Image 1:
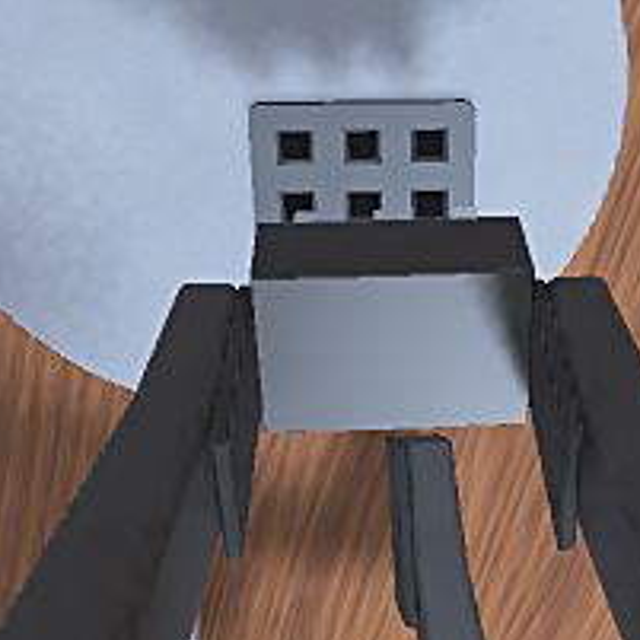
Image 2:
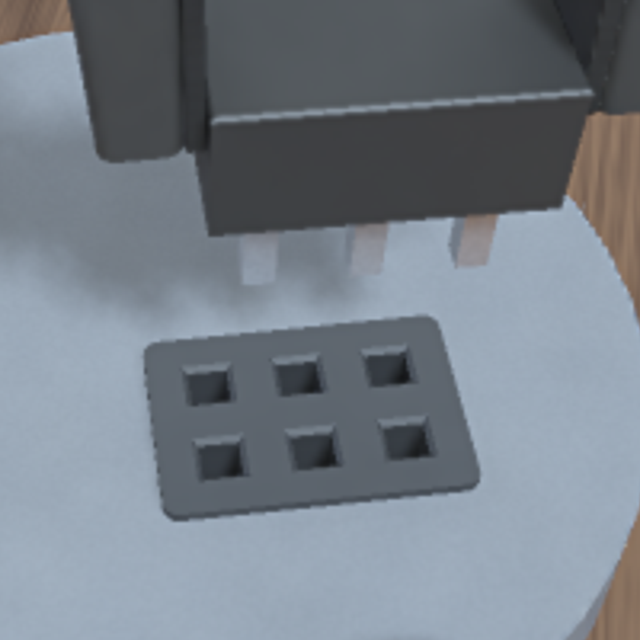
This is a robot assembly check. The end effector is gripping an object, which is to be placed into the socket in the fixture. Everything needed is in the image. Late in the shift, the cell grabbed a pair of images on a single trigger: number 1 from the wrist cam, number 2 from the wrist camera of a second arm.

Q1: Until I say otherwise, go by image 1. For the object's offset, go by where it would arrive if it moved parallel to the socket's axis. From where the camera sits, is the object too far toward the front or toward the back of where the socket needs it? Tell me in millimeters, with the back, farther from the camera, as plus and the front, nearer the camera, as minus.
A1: -1.6 mm
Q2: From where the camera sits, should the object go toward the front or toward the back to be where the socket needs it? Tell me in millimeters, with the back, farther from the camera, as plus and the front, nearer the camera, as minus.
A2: +1.6 mm
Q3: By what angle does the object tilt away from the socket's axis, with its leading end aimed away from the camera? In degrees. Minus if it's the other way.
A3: 0.1
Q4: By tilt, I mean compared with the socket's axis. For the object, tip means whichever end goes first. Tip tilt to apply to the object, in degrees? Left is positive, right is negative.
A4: -1.5°
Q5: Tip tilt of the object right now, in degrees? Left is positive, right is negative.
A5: +1.5°
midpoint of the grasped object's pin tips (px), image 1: (387, 254)
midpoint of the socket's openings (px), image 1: (363, 177)
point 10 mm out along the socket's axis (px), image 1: (362, 201)
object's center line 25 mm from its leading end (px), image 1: (393, 340)
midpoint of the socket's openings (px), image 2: (306, 410)
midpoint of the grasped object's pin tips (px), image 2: (352, 225)
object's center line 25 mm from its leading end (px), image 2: (375, 52)
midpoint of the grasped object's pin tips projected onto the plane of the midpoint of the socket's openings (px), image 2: (336, 398)
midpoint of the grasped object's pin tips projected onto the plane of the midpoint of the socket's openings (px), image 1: (386, 169)
